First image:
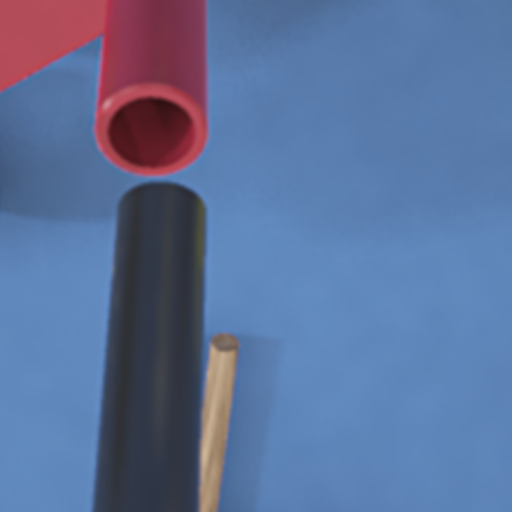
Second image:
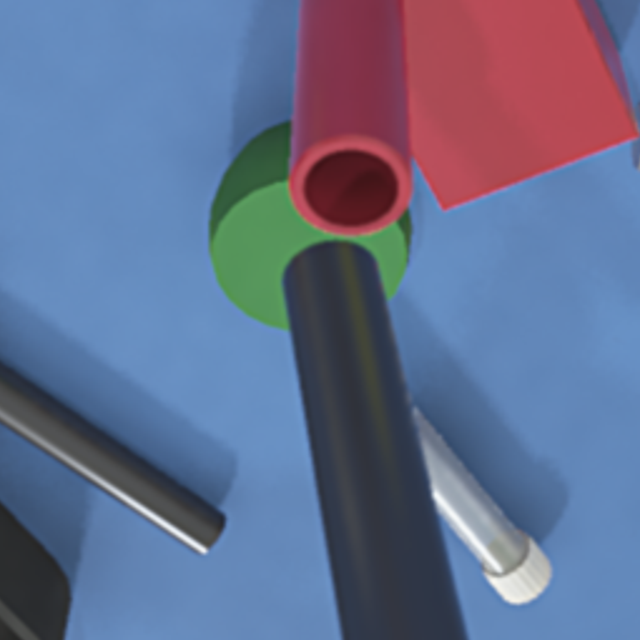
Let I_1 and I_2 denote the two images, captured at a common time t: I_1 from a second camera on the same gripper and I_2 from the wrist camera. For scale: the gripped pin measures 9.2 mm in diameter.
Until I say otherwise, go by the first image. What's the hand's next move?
Tilt the gripped pin's tail end 9° to the near side, pivoting on its tip. Move the gripped pin 1.4 mm left and 2.1 mm to the far side. Then push it straight in.
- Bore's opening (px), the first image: (151, 133)
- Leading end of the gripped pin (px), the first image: (161, 212)
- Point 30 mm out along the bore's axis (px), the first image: (144, 316)
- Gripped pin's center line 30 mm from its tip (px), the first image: (148, 465)
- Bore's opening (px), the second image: (351, 188)
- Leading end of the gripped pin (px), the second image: (330, 277)
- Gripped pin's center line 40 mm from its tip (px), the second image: (402, 626)
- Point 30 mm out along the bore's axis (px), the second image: (350, 387)
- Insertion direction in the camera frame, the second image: [-0.06, -0.54, 0.84]
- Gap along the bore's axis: 16.7 mm
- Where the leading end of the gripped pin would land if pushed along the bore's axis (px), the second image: (333, 175)
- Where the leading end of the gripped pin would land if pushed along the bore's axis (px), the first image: (164, 118)
